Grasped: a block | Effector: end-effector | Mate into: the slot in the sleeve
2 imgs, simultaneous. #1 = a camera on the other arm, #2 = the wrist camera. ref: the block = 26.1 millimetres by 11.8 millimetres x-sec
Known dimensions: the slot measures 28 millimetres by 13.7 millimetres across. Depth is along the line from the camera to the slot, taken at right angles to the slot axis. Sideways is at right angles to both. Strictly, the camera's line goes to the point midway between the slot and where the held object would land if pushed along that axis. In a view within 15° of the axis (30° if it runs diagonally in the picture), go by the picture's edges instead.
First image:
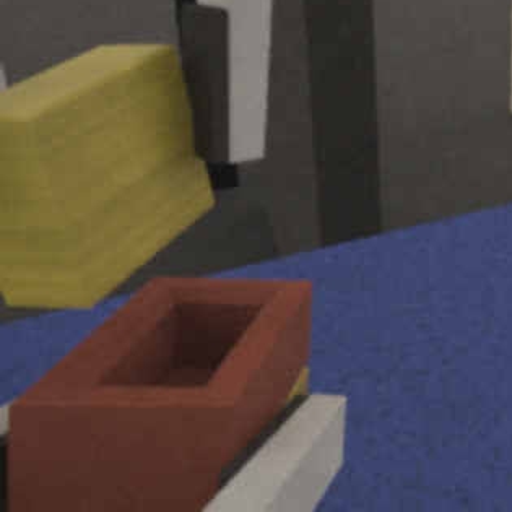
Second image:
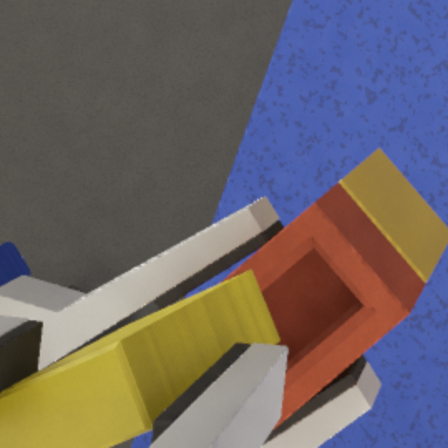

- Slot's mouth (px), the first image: [187, 330]
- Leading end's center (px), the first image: [121, 253]
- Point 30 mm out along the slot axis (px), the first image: [192, 129]
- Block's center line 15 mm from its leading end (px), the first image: [93, 157]
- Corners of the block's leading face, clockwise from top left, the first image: [16, 306], [147, 207], [209, 208], [90, 309]
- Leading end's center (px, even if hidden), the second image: [204, 330]
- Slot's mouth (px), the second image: [274, 333]
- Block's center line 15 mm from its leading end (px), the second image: [130, 375]
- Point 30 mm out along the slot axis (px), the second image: [192, 426]
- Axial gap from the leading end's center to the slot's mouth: 12.0 mm
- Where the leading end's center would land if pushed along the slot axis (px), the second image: [236, 301]
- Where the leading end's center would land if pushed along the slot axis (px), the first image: [120, 334]
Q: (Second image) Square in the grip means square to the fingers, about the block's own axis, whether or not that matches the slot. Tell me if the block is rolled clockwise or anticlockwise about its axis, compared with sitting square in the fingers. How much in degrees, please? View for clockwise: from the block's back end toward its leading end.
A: 32° anticlockwise
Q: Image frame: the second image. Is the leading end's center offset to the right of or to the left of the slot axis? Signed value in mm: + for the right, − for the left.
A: -6.6
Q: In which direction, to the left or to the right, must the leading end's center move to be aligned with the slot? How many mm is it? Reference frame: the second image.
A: 6.6 mm right
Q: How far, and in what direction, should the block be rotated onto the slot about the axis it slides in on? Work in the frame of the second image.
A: 15 degrees counterclockwise
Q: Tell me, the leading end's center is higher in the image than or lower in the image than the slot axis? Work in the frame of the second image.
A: Higher
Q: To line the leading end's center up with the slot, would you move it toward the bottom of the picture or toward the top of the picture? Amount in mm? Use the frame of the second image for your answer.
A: 5.6 mm down
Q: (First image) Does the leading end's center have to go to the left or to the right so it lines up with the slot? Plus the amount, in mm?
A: 8.4 mm right
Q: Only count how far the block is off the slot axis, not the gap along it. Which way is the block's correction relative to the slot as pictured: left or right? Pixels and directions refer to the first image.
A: Right
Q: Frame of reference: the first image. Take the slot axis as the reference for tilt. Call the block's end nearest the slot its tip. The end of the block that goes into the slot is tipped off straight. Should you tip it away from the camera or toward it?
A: toward
